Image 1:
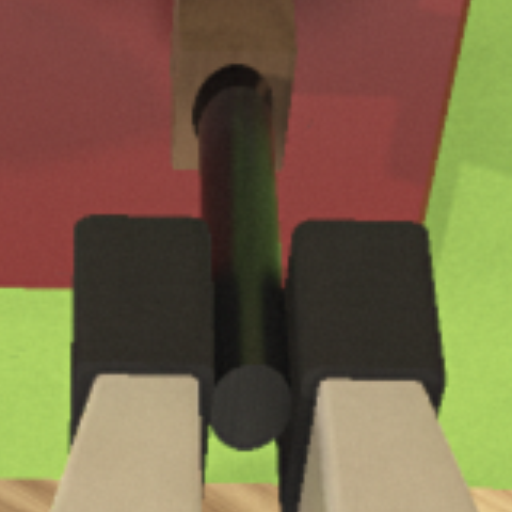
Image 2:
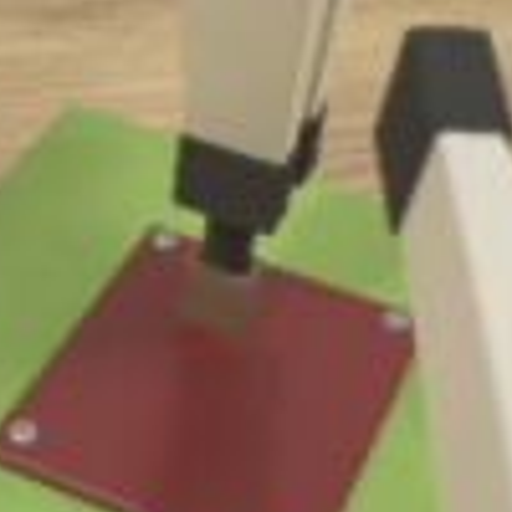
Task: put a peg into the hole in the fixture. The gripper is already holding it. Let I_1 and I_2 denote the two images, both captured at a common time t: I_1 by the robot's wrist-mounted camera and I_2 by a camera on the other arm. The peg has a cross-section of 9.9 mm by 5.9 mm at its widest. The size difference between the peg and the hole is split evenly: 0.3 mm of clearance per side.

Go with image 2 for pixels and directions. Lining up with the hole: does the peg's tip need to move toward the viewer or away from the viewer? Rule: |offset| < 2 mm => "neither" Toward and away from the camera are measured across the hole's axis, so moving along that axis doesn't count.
neither
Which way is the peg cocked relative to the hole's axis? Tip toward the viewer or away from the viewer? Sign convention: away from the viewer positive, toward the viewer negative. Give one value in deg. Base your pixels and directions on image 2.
-0.4
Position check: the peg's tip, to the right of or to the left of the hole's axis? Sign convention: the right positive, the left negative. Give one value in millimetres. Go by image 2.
0
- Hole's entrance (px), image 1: x=232, y=112
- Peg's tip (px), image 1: x=235, y=132
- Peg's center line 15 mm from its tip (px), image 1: x=242, y=273
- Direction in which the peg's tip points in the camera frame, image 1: [0.02, -0.77, 0.64]
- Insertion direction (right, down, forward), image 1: [0.02, -0.77, 0.64]
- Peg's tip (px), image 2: x=226, y=252
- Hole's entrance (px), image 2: x=225, y=262
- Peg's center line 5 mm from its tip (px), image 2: x=230, y=231
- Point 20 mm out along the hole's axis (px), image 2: x=238, y=176
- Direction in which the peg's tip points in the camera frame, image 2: [-0.02, 0.83, 0.56]
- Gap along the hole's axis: 2 mm
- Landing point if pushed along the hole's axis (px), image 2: x=225, y=261
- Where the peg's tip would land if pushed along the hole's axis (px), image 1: x=234, y=112
